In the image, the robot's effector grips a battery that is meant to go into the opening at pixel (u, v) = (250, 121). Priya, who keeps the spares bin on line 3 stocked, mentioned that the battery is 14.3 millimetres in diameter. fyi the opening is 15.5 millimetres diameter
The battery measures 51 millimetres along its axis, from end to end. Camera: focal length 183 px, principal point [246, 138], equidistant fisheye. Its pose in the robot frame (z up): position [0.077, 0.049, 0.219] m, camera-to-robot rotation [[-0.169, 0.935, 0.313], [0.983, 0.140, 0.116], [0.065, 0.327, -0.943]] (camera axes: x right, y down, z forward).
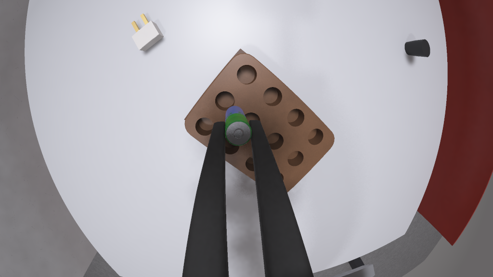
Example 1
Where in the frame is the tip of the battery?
[234, 114]

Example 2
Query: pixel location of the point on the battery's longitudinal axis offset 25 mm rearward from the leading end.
[236, 122]

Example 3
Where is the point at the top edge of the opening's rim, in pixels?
[250, 112]

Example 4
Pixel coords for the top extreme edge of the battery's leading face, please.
[234, 105]

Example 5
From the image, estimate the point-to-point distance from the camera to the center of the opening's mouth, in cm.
14.8 cm

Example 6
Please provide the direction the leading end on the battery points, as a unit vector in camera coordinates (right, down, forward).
[-0.10, -0.32, 0.94]

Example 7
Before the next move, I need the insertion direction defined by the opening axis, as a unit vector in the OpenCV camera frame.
[-0.06, -0.33, 0.94]

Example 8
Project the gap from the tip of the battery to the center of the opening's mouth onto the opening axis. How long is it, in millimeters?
Hard to tell when looking along the axis: roughly 0 to 14 mm. A side view would help.

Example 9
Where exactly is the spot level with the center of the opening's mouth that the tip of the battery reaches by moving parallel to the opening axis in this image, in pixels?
[234, 114]

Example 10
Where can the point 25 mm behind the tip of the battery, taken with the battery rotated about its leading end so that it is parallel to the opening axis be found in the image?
[234, 122]

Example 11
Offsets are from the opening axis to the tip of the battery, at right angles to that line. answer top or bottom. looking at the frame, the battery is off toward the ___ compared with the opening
top

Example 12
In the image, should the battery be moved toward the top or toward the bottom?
Bottom

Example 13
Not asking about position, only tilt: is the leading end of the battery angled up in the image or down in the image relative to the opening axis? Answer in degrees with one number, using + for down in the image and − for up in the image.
0

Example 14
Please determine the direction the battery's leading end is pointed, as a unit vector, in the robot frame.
[0.01, -0.04, -1.00]

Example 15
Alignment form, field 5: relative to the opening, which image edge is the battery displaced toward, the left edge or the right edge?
Left edge

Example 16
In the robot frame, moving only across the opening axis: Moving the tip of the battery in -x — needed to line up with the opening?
no

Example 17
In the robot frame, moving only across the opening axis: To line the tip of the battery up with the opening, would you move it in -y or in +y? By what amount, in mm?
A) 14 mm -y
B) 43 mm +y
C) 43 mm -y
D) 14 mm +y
D
